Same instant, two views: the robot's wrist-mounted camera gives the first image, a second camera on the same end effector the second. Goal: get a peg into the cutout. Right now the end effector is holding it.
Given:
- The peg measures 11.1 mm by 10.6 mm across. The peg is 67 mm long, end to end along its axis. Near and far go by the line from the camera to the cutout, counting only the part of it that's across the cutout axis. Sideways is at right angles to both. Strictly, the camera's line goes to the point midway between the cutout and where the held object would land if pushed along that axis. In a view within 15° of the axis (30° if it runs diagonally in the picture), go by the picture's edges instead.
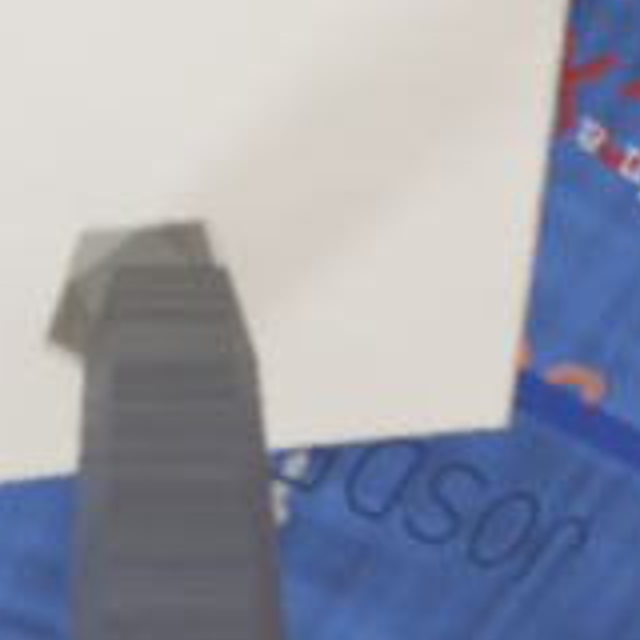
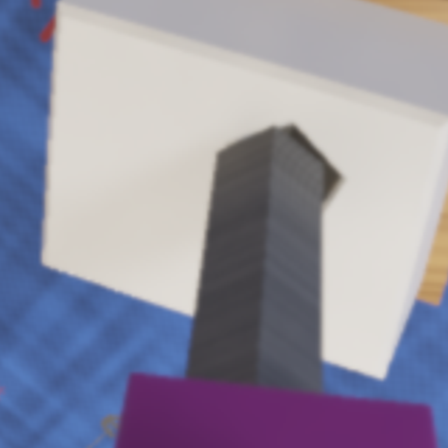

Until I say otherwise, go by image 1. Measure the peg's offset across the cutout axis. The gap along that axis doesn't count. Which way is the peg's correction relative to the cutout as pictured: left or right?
Left
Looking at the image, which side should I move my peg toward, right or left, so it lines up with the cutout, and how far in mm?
Left, 1.2 mm
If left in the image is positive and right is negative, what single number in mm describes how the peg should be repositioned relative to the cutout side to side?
+1.2 mm
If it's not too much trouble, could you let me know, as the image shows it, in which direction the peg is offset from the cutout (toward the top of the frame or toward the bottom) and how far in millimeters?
Toward the bottom of the frame, 1.2 mm
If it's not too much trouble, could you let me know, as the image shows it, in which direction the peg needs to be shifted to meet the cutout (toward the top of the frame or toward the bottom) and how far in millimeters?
Toward the top of the frame, 1.2 mm
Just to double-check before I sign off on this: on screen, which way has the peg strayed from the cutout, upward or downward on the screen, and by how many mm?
Downward, 1.2 mm
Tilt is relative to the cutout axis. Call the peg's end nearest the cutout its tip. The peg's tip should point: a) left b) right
a
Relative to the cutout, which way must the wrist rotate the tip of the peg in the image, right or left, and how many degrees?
Left, 16.1 degrees
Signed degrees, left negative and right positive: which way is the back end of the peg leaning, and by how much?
-16.1°
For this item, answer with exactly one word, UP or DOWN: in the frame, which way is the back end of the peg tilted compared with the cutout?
DOWN
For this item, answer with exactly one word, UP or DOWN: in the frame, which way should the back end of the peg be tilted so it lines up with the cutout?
UP
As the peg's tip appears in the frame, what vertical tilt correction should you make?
Tip tilted down
